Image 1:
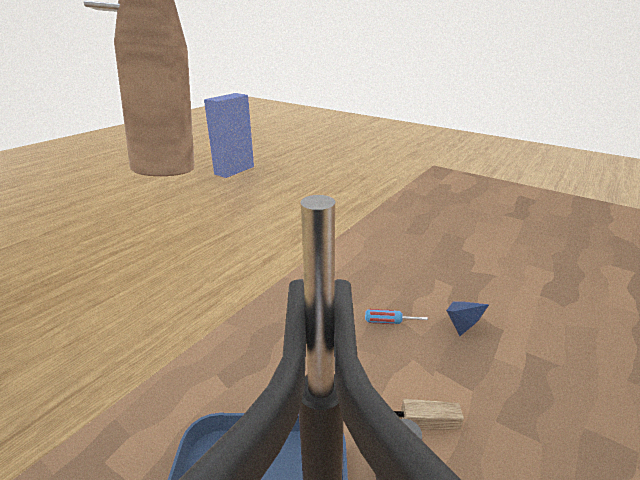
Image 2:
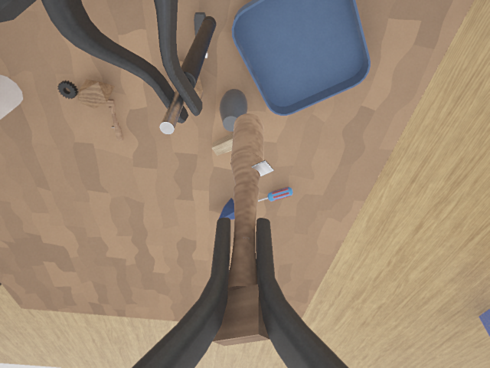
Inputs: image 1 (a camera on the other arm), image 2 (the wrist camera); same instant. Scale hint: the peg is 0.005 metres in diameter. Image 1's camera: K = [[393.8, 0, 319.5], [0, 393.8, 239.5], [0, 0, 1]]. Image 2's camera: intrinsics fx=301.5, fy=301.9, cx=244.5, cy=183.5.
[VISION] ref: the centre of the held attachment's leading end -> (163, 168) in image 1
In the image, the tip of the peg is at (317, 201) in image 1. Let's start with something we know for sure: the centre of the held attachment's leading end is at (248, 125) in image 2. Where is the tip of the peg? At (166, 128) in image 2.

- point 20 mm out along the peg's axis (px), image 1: (315, 47)
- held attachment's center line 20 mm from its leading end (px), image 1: (151, 36)
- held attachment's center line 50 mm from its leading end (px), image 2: (243, 258)
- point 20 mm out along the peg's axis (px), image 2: (152, 162)
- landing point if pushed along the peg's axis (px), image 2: (248, 124)
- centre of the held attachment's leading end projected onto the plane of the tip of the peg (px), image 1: (164, 173)

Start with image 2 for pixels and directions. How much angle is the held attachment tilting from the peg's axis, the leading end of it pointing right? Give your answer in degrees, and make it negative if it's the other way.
-1

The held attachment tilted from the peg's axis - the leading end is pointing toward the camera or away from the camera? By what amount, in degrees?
toward, 8°

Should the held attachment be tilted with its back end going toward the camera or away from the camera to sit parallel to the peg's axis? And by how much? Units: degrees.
toward, 8°

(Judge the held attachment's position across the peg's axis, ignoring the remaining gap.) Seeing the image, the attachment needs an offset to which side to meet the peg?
The left

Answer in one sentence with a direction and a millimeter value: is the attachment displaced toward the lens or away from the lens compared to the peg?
It is displaced 9 mm toward the lens.
